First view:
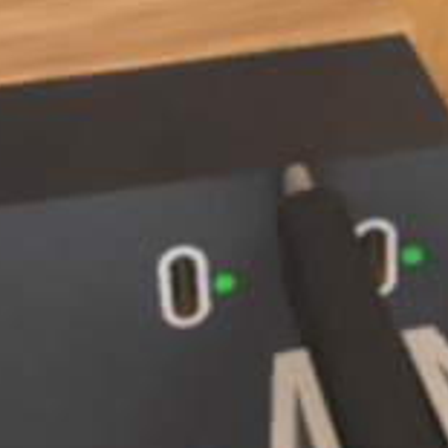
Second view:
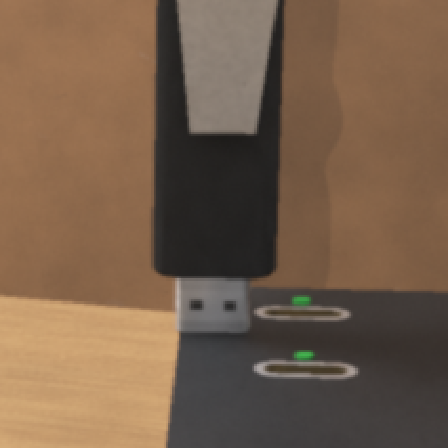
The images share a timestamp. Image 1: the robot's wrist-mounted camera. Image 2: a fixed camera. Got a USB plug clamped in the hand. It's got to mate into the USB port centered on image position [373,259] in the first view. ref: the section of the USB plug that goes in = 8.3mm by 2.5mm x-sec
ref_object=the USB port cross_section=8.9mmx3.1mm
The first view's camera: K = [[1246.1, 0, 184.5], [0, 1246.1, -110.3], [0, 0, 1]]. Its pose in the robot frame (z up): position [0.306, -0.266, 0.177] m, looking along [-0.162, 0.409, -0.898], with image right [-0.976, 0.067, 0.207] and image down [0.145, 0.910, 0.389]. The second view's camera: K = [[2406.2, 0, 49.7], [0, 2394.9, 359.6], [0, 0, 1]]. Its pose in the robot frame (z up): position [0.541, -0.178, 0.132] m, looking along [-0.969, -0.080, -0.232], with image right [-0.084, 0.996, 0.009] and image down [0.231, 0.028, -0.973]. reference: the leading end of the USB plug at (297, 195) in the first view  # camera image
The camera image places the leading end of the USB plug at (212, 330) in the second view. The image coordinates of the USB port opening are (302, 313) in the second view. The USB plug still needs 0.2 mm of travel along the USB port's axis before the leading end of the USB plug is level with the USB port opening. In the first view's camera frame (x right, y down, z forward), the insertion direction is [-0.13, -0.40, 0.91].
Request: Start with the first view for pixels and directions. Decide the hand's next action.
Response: Move the USB plug 5 mm right and 12 mm away from the camera. Then guide it straight in.
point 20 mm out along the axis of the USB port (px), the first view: (429, 399)
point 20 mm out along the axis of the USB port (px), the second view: (308, 143)
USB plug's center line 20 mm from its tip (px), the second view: (216, 156)
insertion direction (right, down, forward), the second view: [0.00, 0.95, 0.31]
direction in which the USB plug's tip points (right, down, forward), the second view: [0.00, 0.95, 0.31]
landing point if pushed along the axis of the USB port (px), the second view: (212, 332)
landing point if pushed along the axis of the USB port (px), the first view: (296, 194)
